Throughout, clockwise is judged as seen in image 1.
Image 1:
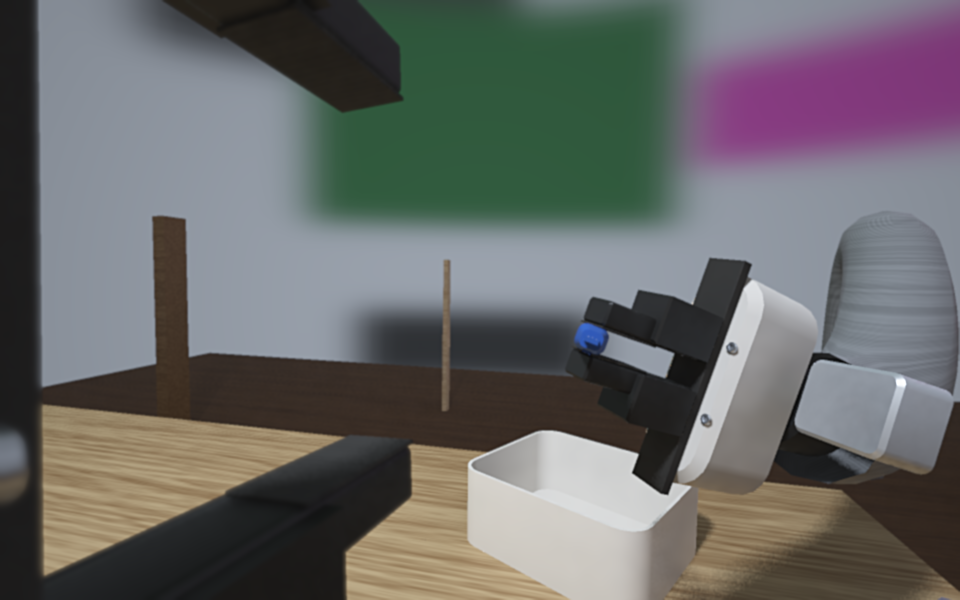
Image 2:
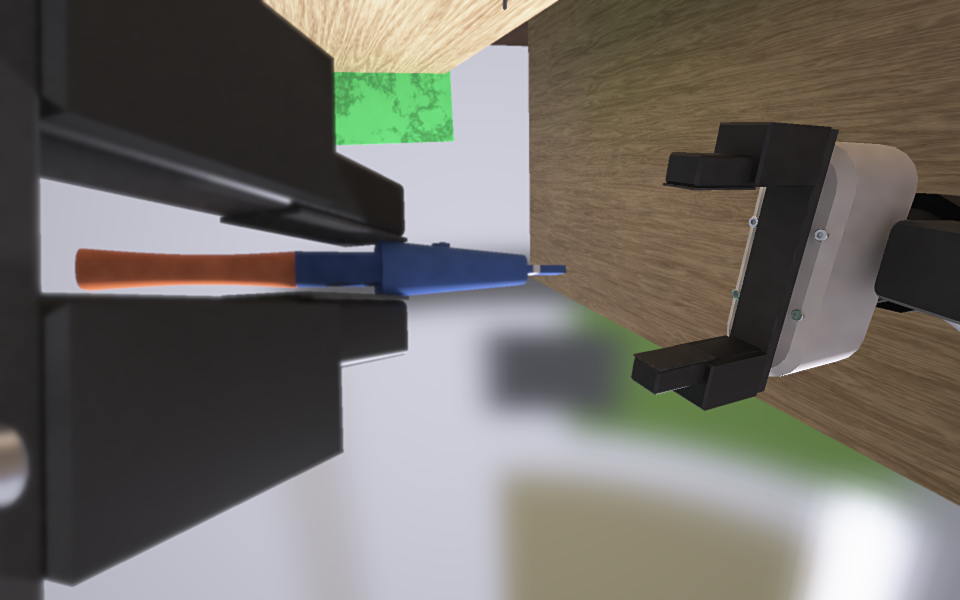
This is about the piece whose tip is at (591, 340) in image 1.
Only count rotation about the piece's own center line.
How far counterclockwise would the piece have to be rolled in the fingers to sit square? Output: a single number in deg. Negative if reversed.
1
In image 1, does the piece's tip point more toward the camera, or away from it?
toward
